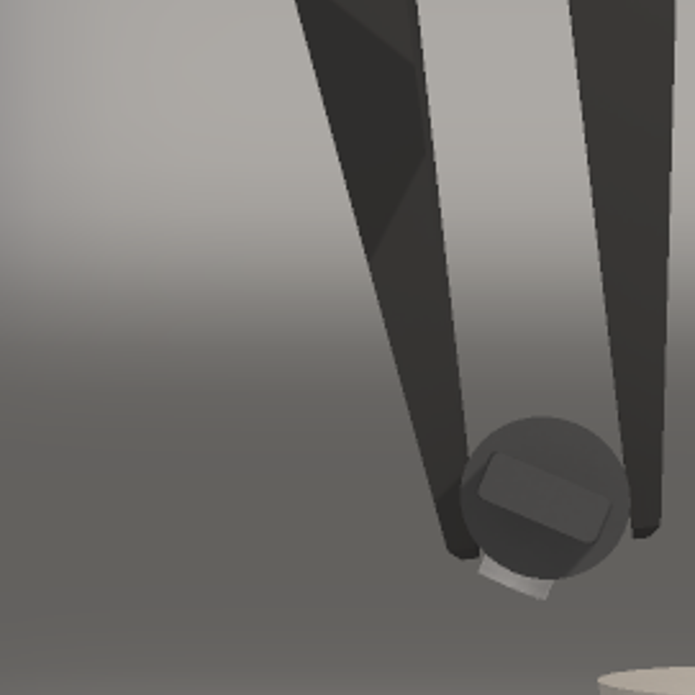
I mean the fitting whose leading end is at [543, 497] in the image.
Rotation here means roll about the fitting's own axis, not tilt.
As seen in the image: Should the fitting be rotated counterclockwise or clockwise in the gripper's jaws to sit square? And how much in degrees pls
30° counterclockwise

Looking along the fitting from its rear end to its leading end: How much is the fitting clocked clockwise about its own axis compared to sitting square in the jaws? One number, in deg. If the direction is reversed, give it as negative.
-30

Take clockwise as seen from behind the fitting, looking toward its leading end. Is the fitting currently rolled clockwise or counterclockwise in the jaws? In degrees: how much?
30° counterclockwise
